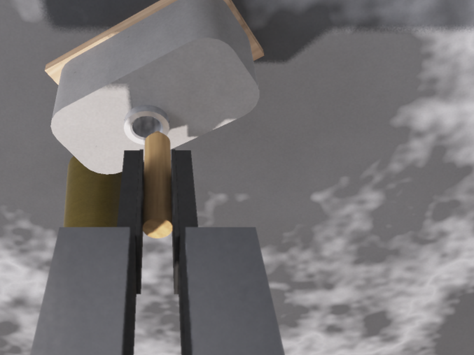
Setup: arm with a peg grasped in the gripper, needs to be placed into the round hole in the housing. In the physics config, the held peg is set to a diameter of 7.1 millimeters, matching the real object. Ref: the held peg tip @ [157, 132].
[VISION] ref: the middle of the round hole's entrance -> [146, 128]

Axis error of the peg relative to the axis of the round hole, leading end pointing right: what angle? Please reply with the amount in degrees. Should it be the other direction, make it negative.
0
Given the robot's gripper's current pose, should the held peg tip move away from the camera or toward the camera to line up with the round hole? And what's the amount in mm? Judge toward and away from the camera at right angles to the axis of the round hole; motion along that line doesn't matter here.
0 mm
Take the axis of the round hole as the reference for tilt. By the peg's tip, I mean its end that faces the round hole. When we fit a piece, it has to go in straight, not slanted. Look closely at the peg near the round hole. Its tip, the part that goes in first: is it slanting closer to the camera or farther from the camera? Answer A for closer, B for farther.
B
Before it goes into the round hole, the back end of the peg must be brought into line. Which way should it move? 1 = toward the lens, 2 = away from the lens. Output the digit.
2
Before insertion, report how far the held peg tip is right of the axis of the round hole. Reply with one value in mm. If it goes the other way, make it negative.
+3
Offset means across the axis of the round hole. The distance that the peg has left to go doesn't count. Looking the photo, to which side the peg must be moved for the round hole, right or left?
Left
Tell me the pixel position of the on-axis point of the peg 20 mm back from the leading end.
[157, 182]
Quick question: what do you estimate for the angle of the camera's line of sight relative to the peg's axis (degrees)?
40
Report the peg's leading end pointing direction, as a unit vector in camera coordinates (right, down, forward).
[0.00, -0.62, 0.78]
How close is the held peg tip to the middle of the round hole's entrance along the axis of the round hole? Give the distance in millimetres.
2 mm
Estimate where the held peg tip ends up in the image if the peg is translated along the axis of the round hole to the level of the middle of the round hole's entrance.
[157, 128]
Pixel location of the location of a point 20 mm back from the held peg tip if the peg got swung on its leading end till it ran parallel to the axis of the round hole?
[157, 185]
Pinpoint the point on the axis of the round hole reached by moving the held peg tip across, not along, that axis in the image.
[146, 132]
